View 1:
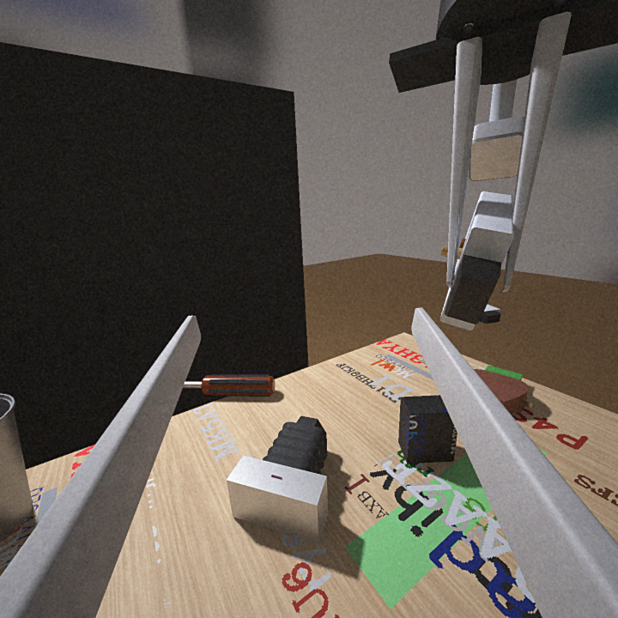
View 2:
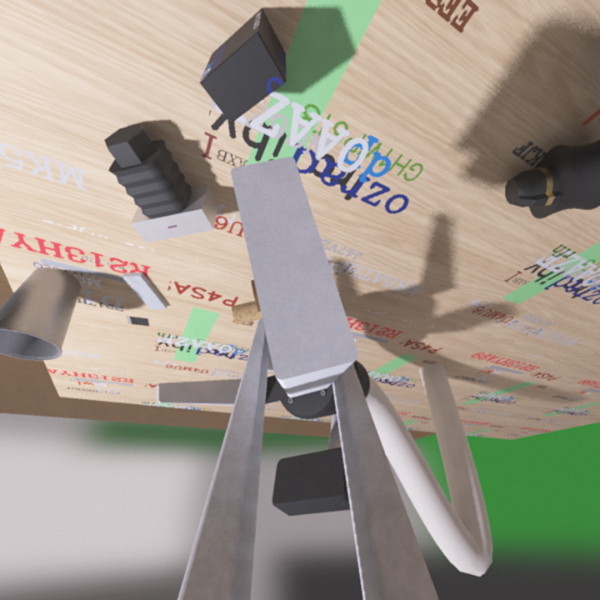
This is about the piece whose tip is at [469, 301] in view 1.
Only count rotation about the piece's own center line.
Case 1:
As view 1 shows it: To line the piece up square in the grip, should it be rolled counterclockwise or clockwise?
counterclockwise
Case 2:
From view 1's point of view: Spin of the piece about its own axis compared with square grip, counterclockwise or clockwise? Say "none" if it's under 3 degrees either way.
clockwise
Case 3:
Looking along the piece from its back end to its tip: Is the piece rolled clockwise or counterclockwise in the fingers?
counterclockwise
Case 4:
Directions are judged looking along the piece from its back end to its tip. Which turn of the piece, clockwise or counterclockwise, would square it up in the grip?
clockwise
